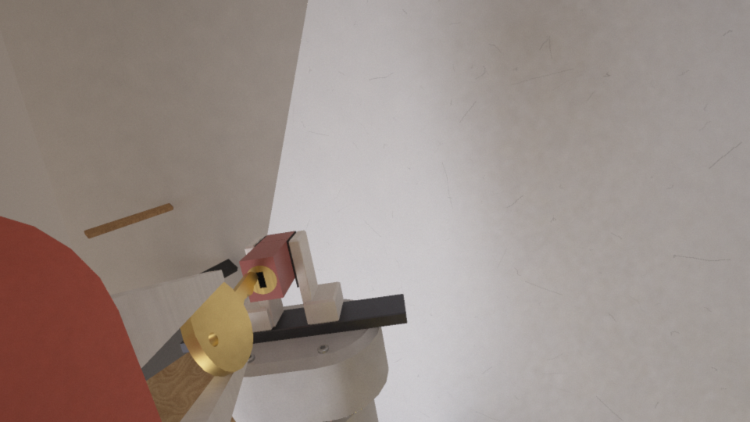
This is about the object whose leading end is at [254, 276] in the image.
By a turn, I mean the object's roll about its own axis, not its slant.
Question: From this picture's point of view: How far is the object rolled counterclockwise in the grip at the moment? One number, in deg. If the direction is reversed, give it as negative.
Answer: +16
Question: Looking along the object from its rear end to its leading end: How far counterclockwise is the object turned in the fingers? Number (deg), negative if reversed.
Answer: +16
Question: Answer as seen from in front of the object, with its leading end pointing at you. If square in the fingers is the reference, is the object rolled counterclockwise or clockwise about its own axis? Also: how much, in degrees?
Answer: Clockwise, 16 deg
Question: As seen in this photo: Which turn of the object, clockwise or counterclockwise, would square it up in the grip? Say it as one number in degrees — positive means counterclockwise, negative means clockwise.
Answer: -16
